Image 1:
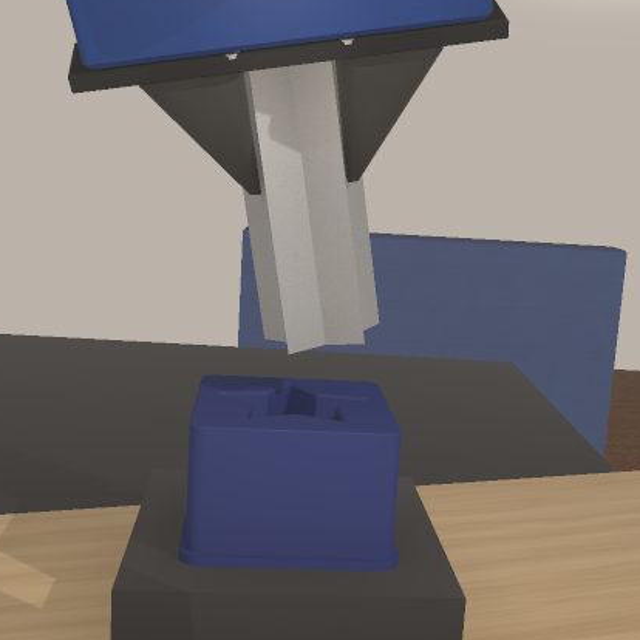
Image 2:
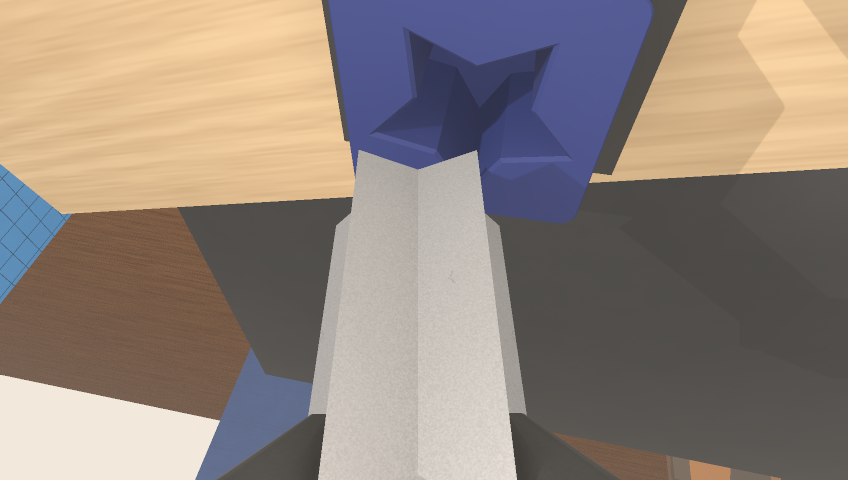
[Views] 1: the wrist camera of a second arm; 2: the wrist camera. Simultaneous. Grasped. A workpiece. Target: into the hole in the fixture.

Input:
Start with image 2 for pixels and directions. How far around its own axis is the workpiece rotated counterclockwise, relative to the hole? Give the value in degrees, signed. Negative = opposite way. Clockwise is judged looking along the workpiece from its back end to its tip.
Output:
0
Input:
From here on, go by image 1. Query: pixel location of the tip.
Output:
(323, 335)
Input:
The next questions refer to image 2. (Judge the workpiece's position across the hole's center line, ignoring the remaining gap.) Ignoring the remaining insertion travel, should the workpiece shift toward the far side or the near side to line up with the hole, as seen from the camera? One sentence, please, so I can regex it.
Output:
It should shift toward the near side.
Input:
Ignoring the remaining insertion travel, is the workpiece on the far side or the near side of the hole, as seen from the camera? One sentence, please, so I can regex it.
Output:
It is on the far side.
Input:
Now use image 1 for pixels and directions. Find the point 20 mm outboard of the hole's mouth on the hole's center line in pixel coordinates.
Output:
(296, 344)
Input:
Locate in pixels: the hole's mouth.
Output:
(293, 401)
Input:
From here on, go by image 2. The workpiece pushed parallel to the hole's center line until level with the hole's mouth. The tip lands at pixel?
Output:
(432, 147)
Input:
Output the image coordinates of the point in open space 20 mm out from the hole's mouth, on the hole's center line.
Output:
(460, 177)
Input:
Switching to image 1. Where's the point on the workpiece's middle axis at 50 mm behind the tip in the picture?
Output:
(305, 194)
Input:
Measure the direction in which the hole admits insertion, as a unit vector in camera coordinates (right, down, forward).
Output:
[-0.06, 0.98, 0.17]
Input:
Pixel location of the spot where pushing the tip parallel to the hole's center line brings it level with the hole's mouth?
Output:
(319, 395)
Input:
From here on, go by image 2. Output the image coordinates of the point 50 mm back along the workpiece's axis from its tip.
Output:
(417, 407)
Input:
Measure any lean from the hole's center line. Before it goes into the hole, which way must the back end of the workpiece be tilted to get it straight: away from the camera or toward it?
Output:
The back end must be tilted 5° away from the camera.
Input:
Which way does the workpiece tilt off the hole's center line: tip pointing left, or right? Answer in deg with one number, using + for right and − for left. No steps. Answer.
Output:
-10
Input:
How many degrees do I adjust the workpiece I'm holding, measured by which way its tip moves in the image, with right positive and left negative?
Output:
10°
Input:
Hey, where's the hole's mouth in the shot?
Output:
(471, 121)
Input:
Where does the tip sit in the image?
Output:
(417, 207)
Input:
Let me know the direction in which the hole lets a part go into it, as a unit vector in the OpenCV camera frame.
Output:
[0.18, -0.78, 0.59]
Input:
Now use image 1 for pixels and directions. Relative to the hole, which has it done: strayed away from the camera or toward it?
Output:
away
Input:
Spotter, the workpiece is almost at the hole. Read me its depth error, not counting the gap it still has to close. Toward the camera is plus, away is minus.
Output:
-11 mm
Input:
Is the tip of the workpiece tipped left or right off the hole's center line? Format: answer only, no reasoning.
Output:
right
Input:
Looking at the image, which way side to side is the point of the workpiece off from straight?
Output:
Right
